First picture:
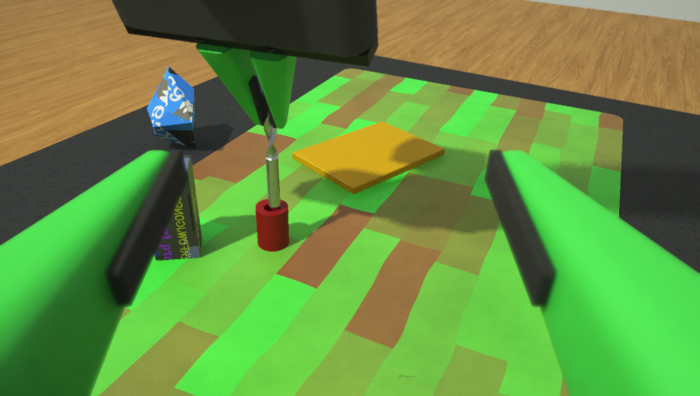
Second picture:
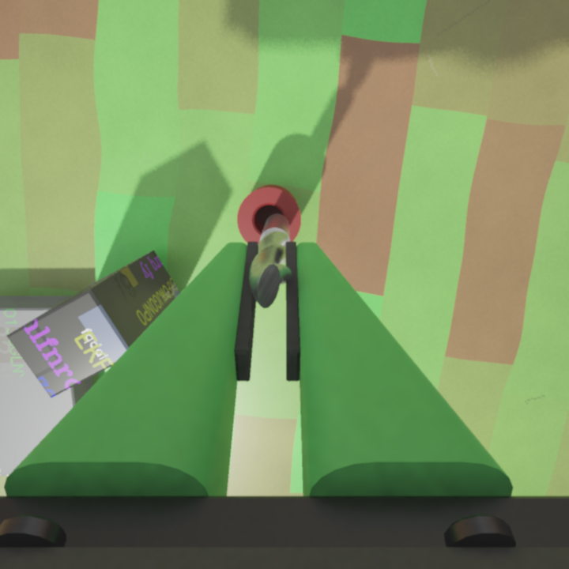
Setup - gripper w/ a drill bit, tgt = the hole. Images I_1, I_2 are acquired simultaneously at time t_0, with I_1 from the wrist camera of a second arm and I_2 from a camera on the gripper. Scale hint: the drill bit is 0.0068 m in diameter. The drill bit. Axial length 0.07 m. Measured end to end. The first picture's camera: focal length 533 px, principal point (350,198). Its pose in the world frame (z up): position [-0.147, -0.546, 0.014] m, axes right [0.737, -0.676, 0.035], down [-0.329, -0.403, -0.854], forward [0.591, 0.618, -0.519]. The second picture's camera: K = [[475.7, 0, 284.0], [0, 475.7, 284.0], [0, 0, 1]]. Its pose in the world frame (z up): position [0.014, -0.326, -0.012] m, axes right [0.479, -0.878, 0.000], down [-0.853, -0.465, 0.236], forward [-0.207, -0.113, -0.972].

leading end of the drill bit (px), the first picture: (274,205)
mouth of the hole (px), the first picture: (271,206)
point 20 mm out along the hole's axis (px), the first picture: (270,176)
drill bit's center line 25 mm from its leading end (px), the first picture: (272,166)
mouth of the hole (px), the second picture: (269,220)
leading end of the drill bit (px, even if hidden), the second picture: (277,225)
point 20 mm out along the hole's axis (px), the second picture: (266,228)
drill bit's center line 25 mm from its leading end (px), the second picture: (275,238)
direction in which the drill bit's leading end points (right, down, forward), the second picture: [0.00, -0.25, 0.97]
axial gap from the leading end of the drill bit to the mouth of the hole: 2.3 mm
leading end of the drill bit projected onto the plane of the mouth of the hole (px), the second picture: (277,224)
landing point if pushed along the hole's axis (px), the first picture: (274,208)
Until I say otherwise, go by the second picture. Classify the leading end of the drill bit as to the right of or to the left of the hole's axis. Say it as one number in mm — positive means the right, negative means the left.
2.4
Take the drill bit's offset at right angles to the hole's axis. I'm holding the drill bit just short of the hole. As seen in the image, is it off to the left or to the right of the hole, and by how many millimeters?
To the right, 2.4 mm
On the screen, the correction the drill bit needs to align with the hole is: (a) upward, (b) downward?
(a) upward
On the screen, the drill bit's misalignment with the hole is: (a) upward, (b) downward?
(b) downward
